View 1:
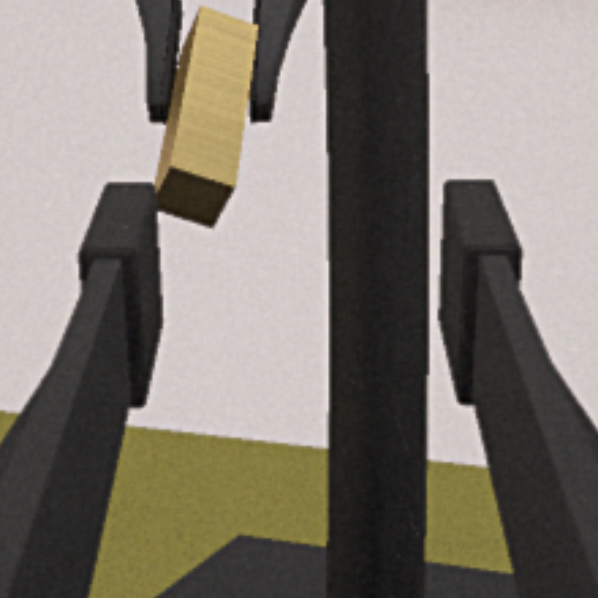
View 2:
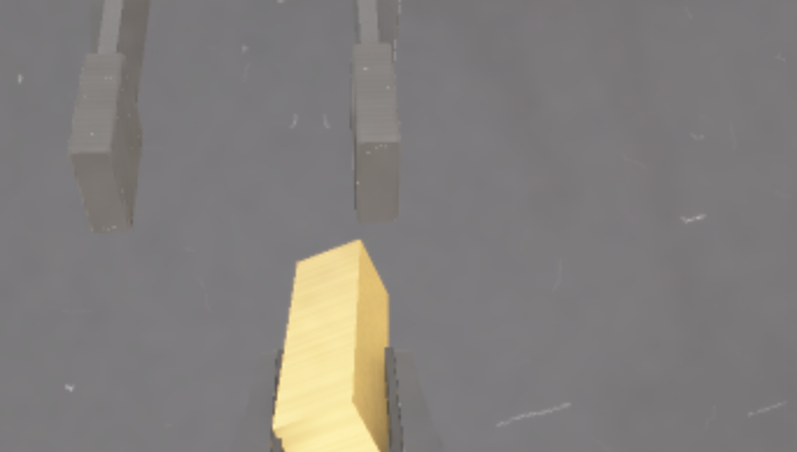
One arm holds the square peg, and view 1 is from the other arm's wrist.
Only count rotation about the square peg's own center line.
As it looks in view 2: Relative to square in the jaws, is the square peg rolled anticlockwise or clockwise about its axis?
Anticlockwise
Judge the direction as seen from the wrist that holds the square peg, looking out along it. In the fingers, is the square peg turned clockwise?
No
